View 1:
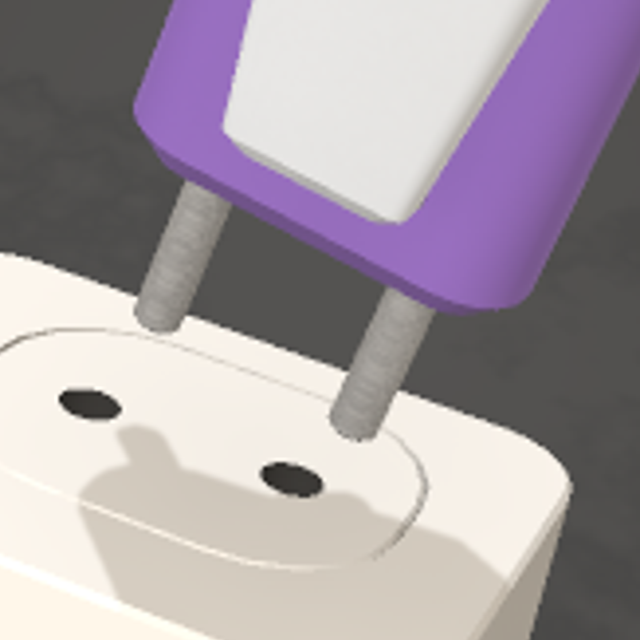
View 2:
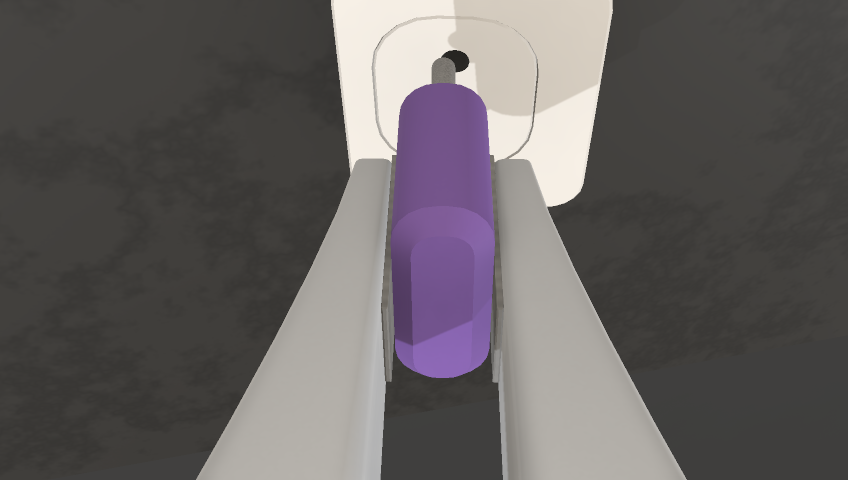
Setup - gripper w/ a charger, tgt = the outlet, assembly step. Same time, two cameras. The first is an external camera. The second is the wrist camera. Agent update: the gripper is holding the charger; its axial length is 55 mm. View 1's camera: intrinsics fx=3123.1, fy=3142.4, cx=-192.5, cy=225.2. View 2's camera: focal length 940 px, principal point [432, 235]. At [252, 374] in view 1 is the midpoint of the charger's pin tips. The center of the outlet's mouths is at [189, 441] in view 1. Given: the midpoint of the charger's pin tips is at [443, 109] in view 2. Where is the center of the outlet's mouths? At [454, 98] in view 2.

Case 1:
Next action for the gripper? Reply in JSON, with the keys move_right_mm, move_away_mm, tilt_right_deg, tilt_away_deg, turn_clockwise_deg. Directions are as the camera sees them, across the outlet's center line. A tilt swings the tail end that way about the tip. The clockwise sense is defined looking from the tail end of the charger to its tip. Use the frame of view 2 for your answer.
{"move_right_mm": 2.0, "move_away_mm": 3.5, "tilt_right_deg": -2, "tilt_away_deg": 10, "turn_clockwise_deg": 0}

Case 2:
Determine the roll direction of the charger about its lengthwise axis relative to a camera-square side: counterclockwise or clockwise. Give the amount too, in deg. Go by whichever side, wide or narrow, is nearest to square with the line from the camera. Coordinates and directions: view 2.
0°
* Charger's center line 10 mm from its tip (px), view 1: [292, 281]
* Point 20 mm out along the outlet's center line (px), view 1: [235, 235]
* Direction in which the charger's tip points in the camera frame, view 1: [-0.27, 0.80, 0.53]
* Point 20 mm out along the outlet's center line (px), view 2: [449, 171]
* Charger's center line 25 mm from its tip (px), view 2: [442, 189]
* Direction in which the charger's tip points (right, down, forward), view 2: [0.01, -0.65, 0.76]
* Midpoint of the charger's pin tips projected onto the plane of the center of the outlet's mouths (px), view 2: [445, 84]
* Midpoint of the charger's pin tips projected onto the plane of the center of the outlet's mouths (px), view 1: [235, 447]

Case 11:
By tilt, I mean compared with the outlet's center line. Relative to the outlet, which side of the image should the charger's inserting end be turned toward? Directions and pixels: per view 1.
Right

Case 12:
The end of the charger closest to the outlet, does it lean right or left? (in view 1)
It leans left.
